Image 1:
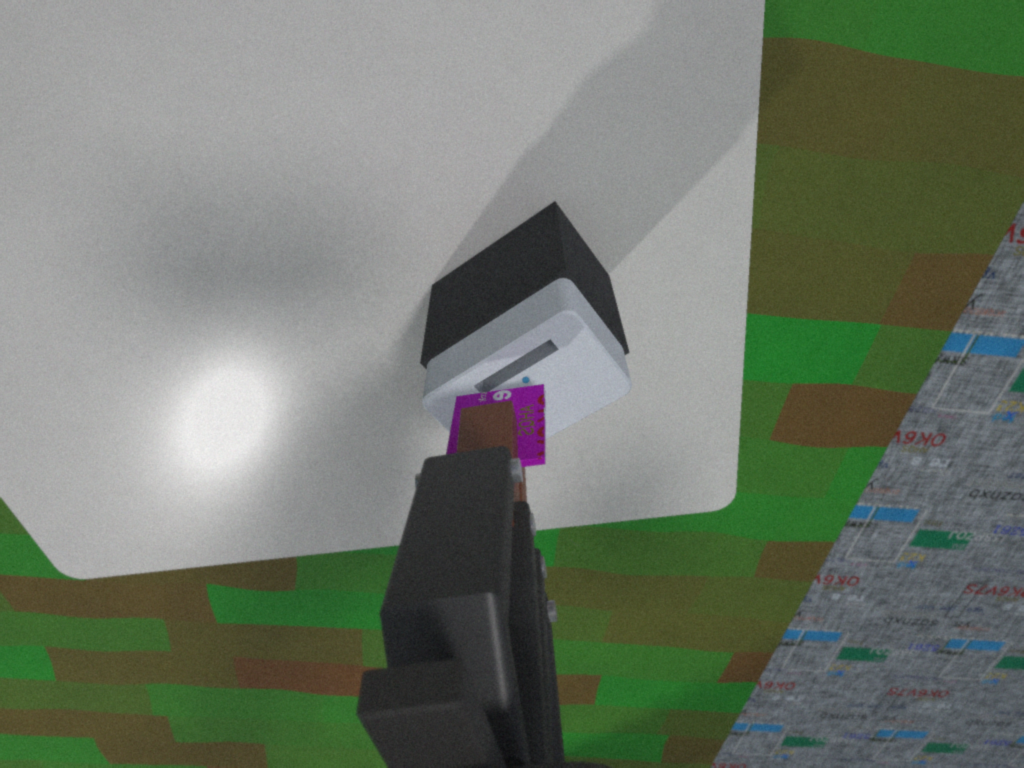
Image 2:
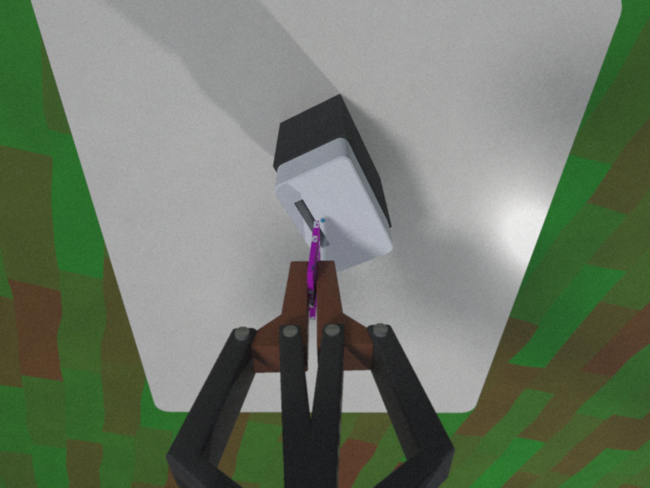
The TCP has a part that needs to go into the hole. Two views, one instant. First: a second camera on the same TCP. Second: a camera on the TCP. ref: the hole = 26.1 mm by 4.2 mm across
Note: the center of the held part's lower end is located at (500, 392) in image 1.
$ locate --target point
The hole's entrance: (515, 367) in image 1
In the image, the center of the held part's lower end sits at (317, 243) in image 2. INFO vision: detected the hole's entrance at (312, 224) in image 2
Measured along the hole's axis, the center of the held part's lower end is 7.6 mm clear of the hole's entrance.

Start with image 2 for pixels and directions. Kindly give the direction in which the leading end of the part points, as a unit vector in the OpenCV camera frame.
[0.06, -0.62, 0.78]
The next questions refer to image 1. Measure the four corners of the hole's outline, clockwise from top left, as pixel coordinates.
(473, 385), (550, 339), (559, 349), (482, 395)
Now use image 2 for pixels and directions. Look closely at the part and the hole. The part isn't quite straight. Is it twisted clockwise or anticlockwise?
clockwise
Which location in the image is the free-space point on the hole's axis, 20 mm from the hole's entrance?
(312, 252)
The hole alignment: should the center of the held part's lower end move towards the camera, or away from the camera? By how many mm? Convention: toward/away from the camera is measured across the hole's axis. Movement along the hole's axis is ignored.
towards, 5 mm
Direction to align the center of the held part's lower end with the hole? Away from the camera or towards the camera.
towards
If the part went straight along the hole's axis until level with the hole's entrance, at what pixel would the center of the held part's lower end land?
(317, 233)
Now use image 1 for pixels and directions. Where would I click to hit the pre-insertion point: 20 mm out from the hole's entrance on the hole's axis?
(517, 413)
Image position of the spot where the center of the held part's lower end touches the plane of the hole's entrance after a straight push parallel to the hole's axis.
(500, 376)
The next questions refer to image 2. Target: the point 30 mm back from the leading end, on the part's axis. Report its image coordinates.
(311, 293)
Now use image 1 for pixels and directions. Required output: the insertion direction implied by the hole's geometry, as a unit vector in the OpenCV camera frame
[-0.02, -0.59, 0.81]
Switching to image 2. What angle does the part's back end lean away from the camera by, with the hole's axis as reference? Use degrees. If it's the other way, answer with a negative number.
2
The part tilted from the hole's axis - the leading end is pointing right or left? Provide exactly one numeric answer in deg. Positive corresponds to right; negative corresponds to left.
4
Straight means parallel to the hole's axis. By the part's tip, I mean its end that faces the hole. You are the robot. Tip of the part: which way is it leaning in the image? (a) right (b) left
a
